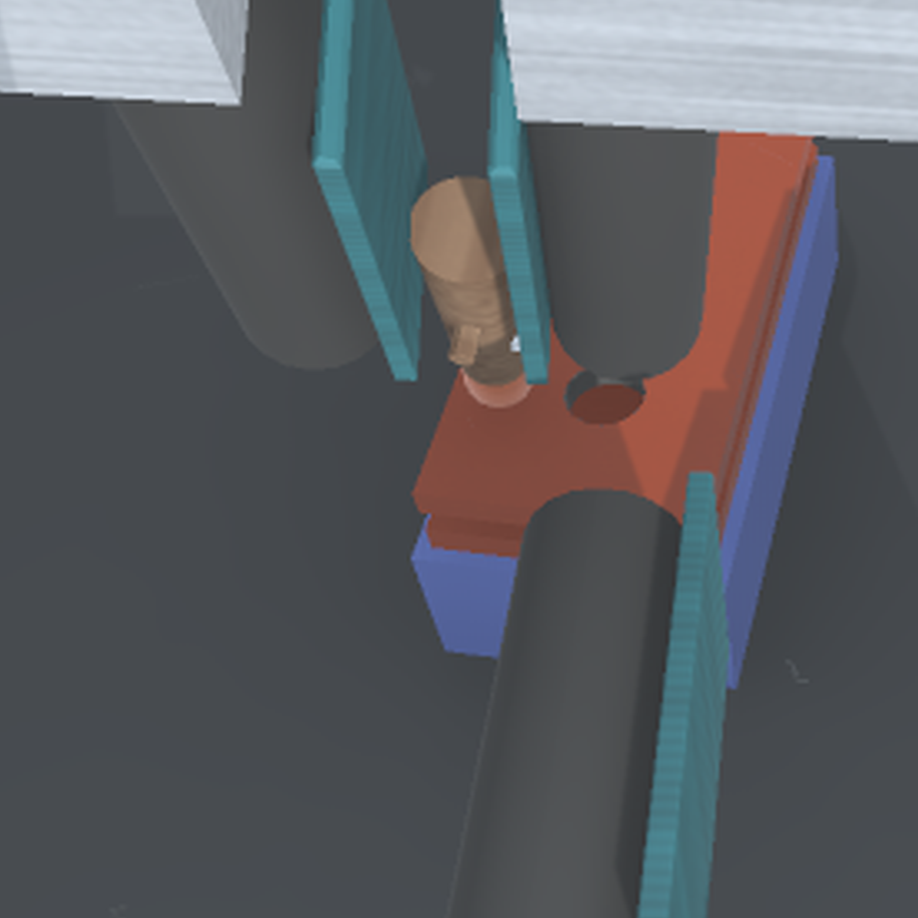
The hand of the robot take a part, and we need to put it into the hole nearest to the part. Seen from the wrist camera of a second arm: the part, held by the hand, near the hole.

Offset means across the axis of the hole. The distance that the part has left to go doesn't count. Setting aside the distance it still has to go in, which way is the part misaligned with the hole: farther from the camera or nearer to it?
Farther

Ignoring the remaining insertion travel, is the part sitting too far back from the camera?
Yes.

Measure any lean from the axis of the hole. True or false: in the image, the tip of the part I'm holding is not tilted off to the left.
False

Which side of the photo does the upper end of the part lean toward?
The right.

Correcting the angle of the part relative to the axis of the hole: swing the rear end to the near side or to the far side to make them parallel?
far side

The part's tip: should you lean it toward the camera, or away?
toward

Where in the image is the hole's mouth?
(604, 393)

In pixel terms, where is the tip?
(499, 375)

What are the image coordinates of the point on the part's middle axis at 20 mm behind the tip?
(480, 291)

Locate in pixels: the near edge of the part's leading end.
(506, 407)

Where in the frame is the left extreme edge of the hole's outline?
(566, 401)

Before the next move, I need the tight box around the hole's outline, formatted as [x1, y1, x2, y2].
[565, 364, 643, 423]

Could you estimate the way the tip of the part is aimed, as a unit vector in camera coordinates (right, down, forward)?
[-0.13, 0.22, 0.97]

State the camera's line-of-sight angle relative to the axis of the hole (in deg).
42 degrees

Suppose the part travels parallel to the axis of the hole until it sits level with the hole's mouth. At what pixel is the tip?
(501, 385)
